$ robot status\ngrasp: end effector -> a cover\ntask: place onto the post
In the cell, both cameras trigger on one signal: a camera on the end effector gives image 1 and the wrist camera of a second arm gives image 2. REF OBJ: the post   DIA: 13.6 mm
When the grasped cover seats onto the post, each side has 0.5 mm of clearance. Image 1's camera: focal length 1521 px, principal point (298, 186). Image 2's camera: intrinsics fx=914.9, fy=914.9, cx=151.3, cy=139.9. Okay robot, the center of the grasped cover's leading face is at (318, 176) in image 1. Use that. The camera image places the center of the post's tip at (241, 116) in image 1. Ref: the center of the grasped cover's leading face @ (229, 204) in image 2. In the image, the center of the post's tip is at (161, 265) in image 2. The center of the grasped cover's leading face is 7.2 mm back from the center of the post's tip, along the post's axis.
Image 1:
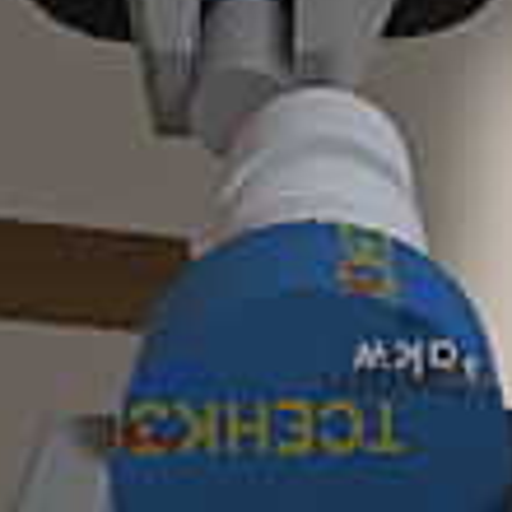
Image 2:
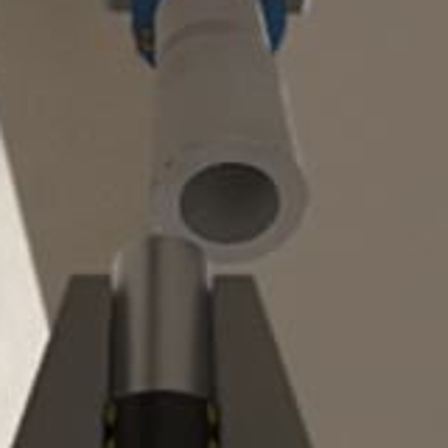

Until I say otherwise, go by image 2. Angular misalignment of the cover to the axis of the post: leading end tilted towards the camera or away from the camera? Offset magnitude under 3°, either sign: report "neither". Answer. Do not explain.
Towards
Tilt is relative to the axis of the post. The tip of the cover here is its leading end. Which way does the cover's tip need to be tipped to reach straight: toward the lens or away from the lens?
Away from the lens, by 12°.
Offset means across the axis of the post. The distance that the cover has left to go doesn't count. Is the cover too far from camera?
No
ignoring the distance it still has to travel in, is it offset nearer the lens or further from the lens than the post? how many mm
nearer the lens, 4.5 mm
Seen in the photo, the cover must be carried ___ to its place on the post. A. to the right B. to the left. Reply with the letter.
B
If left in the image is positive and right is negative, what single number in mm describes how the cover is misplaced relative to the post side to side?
-10.0 mm
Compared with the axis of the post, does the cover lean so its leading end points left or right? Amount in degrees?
Right, 1°
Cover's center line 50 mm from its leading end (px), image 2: (211, 48)
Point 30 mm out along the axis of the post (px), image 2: (161, 122)
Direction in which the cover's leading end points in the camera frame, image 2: [-0.01, 0.54, -0.84]
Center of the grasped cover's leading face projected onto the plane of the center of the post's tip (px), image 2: (232, 243)
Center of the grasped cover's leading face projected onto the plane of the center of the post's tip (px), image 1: (318, 149)
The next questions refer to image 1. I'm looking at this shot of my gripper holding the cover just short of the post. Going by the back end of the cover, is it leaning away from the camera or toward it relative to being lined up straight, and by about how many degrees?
Toward the camera, 12°
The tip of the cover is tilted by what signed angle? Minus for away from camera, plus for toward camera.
-12°
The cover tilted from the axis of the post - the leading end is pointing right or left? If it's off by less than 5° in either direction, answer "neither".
neither
